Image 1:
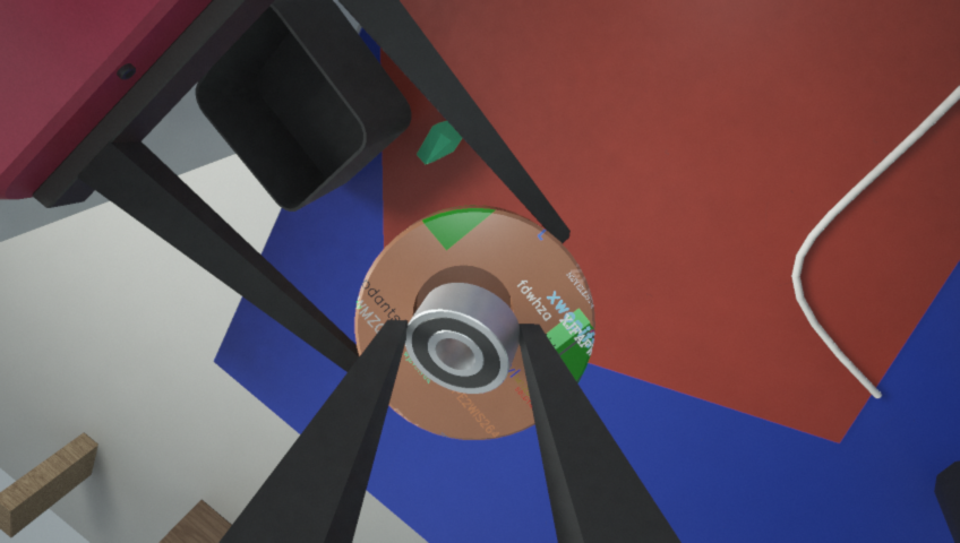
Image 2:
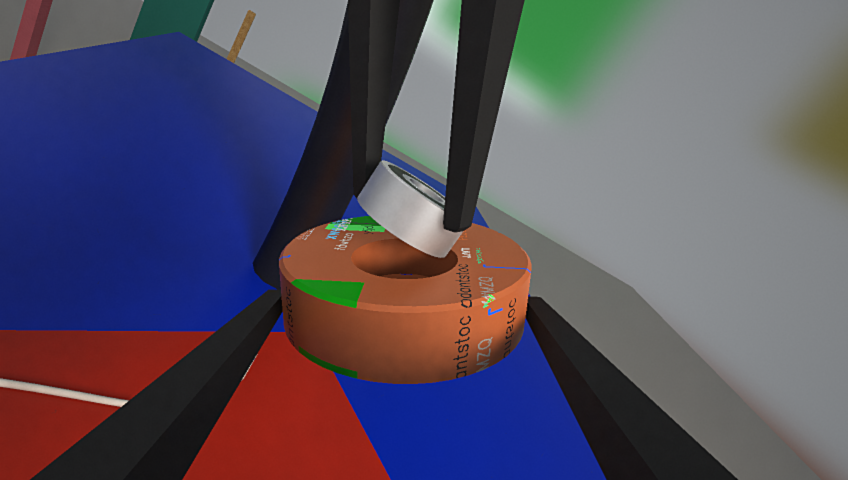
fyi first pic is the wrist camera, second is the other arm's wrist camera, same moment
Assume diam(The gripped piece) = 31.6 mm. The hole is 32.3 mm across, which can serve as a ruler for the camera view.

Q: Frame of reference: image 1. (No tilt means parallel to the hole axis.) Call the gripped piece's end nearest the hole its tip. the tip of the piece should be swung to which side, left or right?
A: left
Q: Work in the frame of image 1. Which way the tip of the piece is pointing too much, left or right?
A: It points too much to the right.
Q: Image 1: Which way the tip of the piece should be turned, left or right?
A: It should be turned to the left.
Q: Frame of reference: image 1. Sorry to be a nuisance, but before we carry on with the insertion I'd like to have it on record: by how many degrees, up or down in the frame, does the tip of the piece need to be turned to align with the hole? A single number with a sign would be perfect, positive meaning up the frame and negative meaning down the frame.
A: -25°
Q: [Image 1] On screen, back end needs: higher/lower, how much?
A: Higher, 25°
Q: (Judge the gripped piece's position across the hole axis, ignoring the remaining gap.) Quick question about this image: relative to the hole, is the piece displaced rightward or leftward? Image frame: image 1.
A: It's displaced rightward.
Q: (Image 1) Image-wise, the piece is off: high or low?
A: Low
